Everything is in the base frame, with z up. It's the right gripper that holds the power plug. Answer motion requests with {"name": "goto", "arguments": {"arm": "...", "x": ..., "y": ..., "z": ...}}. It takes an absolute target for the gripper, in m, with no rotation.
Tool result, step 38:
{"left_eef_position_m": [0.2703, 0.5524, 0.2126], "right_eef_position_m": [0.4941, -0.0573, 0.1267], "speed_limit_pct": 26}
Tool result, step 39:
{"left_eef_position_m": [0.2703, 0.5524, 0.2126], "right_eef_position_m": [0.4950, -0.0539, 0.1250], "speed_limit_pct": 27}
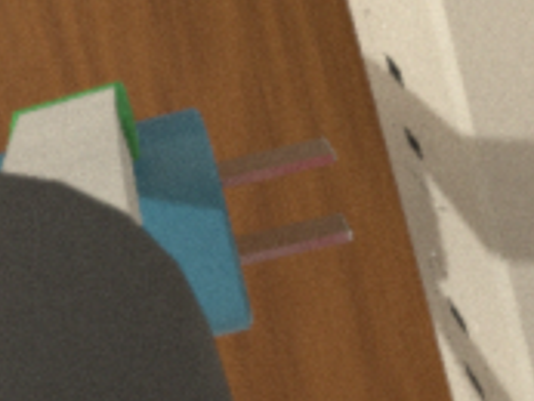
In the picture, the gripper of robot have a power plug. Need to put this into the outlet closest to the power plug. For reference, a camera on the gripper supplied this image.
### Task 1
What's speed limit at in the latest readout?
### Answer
27%

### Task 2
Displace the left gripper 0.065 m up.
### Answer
{"name": "goto", "arguments": {"arm": "left", "x": 0.2703, "y": 0.5524, "z": 0.2776}}
